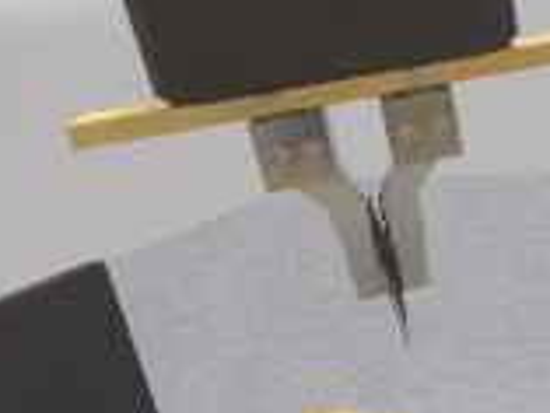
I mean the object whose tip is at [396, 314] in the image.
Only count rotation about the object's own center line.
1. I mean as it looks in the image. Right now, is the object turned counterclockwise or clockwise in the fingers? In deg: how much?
counterclockwise, 8°
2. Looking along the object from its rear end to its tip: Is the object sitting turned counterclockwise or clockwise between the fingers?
clockwise
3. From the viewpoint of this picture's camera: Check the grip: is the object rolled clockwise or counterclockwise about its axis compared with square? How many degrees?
counterclockwise, 8°
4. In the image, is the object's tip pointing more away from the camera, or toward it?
toward
